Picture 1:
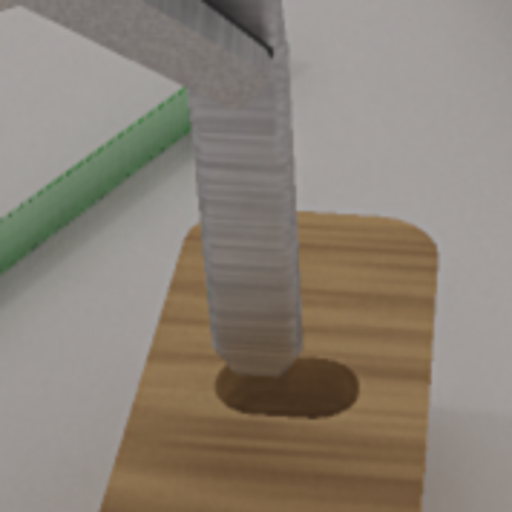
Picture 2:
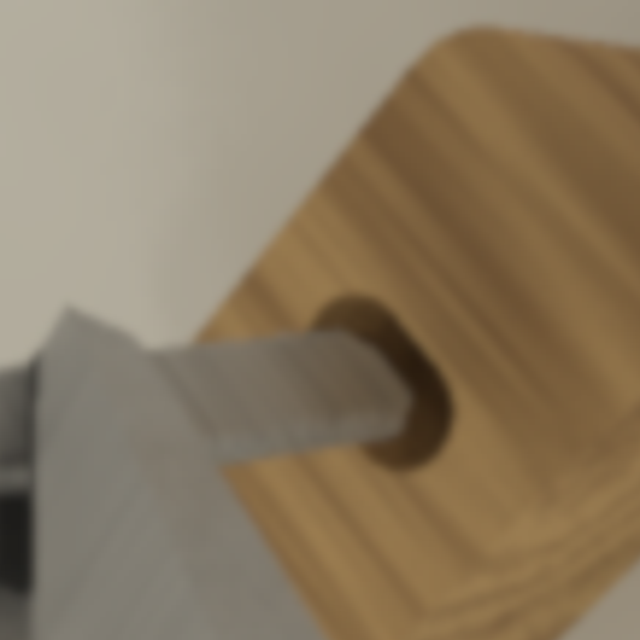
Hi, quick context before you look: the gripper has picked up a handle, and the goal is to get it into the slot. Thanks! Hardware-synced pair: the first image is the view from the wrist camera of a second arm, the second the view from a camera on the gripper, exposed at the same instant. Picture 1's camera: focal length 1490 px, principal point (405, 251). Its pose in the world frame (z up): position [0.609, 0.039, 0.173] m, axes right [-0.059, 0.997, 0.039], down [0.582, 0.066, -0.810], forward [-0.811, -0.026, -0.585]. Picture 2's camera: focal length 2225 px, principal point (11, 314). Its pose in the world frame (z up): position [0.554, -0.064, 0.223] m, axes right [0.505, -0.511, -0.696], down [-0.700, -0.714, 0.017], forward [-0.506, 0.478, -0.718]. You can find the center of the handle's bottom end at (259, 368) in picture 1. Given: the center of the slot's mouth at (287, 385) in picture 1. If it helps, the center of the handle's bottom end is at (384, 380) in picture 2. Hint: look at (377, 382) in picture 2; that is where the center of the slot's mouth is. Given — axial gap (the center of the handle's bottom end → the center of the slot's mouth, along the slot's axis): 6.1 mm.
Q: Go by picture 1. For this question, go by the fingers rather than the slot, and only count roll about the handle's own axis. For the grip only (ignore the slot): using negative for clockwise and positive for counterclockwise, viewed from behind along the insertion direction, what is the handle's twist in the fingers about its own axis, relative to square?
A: -10°

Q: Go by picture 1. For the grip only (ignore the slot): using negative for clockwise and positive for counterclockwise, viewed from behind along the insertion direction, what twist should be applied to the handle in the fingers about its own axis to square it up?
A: 10°

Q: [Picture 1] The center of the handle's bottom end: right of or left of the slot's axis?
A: Left

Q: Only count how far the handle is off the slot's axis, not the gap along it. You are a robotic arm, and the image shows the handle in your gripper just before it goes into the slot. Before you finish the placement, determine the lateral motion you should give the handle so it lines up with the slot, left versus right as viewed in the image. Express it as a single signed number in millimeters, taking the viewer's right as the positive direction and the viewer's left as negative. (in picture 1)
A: +3.7 mm

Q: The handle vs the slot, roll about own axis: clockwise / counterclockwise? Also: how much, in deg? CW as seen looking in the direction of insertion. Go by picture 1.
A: Clockwise, 3°

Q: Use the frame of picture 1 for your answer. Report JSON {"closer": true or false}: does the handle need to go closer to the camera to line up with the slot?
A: {"closer": false}

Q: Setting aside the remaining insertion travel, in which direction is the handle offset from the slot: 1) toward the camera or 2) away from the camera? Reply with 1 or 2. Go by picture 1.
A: 1

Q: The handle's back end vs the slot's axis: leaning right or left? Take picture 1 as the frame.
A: Left

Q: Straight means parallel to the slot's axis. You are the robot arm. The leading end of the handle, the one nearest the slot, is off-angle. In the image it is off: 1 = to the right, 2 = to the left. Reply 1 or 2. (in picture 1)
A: 1
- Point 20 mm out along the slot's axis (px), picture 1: (286, 267)
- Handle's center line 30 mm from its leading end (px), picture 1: (245, 175)
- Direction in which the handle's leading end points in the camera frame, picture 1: [0.00, 0.82, 0.57]
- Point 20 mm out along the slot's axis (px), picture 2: (252, 390)
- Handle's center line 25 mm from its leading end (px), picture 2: (224, 402)
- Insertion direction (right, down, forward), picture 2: [0.70, -0.02, 0.72]
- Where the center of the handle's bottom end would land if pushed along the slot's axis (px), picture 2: (420, 378)
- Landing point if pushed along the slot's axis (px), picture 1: (260, 403)

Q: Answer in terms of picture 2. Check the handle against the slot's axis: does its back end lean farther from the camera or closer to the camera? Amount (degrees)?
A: Closer, 1°
